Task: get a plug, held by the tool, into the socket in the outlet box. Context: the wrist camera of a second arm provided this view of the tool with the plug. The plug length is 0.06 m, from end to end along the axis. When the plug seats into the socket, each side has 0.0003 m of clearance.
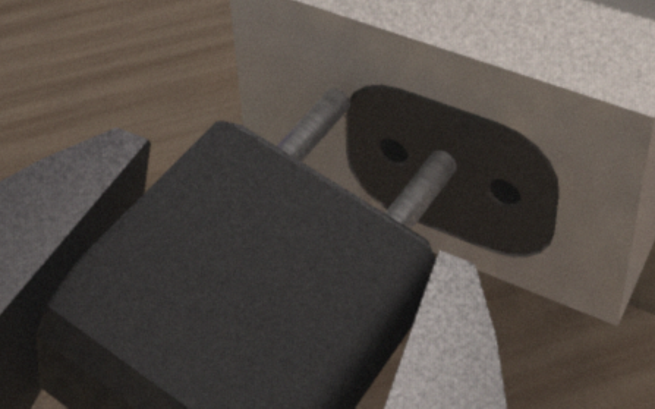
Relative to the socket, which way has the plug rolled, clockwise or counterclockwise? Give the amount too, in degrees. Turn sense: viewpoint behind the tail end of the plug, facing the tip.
Clockwise, 11°
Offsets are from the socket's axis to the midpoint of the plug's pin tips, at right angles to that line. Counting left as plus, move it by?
-10.8 mm
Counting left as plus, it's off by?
10.8 mm
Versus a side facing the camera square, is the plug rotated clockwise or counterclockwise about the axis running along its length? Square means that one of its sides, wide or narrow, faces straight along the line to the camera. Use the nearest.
Counterclockwise
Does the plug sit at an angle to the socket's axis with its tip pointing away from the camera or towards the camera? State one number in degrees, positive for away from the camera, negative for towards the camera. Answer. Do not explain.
-2
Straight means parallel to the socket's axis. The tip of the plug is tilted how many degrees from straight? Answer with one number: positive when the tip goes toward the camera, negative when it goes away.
+2°
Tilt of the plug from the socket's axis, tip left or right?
Right
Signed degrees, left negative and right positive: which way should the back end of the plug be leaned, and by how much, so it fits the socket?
+4°
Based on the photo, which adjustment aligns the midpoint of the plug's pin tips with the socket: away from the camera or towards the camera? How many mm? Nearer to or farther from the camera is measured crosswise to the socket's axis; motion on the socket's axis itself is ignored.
Away, 5.3 mm
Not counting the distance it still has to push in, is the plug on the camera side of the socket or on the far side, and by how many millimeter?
On the camera side, 5.3 mm.
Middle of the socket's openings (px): (447, 172)
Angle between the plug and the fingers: 16°
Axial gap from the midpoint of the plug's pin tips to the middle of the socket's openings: 3.2 mm
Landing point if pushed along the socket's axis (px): (401, 115)
